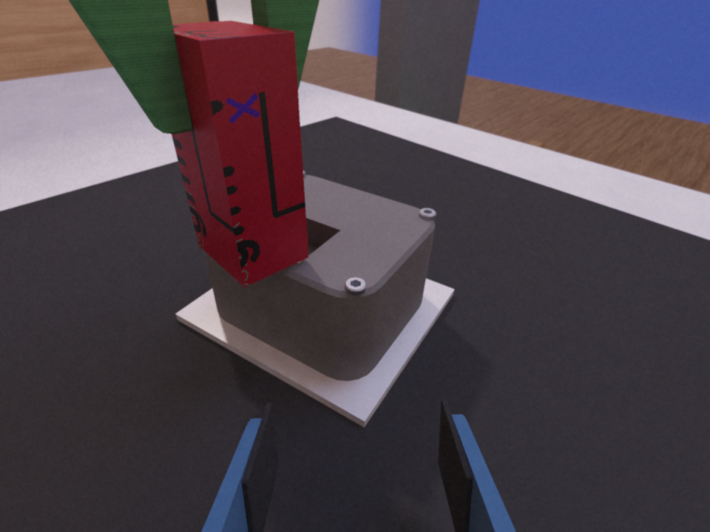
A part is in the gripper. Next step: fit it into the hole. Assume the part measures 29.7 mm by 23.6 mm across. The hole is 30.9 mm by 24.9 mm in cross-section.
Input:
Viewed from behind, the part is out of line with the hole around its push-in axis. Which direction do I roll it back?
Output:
Counterclockwise
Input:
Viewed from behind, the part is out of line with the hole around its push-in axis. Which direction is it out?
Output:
Clockwise
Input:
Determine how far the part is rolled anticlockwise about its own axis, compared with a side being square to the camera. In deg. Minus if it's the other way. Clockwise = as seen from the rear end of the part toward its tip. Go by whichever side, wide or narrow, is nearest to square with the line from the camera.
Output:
26
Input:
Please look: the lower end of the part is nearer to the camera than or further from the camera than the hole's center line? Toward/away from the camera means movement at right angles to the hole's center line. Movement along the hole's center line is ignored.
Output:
Nearer
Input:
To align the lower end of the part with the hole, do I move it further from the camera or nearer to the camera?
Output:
Further
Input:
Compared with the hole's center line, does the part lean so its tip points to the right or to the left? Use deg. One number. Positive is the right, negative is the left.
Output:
1
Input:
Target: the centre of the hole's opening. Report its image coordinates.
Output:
(286, 232)
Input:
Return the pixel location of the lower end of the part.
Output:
(252, 251)
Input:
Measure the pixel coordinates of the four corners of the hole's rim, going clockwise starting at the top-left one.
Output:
(229, 234), (275, 206), (340, 230), (298, 263)
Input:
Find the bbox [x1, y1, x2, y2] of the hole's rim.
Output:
[229, 206, 340, 263]
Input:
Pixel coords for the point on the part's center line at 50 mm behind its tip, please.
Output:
(227, 92)
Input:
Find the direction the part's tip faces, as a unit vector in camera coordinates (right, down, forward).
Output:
[-0.01, 0.81, 0.59]
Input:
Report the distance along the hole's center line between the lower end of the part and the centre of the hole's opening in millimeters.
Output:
1 mm
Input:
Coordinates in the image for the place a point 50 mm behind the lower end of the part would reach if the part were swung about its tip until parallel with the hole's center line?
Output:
(231, 93)
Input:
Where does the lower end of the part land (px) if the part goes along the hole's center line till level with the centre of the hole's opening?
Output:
(253, 254)
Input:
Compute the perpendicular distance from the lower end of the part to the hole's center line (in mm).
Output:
17 mm
